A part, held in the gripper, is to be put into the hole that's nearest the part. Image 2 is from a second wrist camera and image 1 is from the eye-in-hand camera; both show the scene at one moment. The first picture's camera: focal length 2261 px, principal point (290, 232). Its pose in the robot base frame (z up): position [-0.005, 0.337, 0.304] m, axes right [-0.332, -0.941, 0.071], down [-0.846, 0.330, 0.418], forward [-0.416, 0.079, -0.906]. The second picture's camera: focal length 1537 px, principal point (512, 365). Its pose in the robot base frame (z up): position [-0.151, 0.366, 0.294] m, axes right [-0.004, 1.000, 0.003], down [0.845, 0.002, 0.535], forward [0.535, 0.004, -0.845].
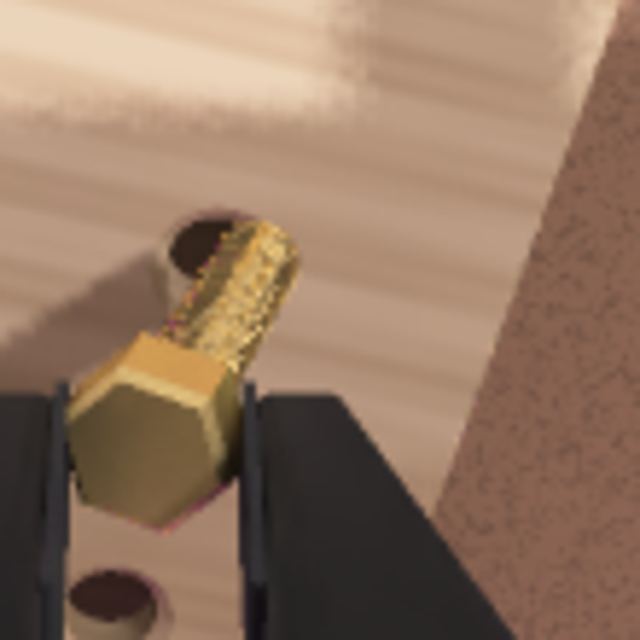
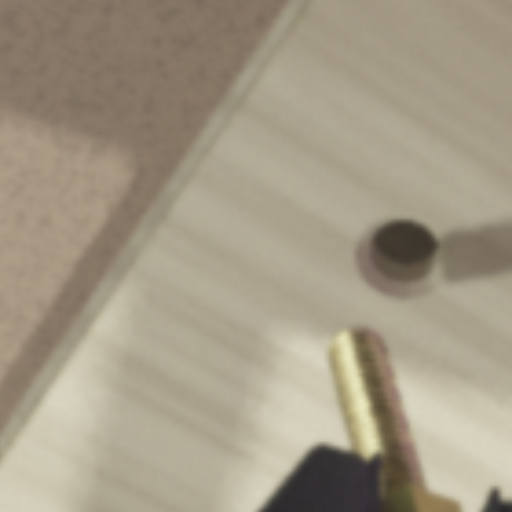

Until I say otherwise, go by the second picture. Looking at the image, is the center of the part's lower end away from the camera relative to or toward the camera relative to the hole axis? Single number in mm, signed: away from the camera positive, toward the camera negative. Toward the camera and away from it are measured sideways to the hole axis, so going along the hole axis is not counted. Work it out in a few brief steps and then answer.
The second picture: leading end at (356, 348), hole at (403, 257)
The first picture: leading end at (259, 259), hole at (217, 269)
Let g be the gap along the axis, d the offset away from the second picture's camera, and s the offset to the right in the second picture
s ≈ -3.5 mm
In the second picture it looks 9.6 mm out along the axis: 0.48 g + 0.88 d + 0.02 s = 9.6
In the first picture it looks -0.4 mm out along the axis: 0.43 g - 0.9 d + 0.09 s = -0.4
Solving: g = 10.6 mm, d = 5.2 mm
Answer: 5.2

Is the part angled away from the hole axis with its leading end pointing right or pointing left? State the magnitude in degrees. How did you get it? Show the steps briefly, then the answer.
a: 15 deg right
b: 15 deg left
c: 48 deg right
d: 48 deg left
Leading end at (356, 348)
20 mm back along its center line: (394, 489)
If it were straight, that would be at (337, 468)
The difference has a component of 59.6 px right
At about 11.32 px/mm, that's 59.6 / 11.32 = 5.3 mm
Its back end leans asin(5.3 / 20) = 15° that way, so its leading end points left
Answer: b

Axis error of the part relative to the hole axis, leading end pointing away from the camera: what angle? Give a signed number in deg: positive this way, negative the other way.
-6
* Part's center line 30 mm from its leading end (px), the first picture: (141, 455)
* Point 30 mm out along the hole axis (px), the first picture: (237, 480)
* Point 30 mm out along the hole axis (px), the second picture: (384, 422)
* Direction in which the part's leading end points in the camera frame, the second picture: [-0.24, -0.64, 0.73]
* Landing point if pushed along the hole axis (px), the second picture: (364, 296)
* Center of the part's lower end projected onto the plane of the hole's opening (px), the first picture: (250, 197)
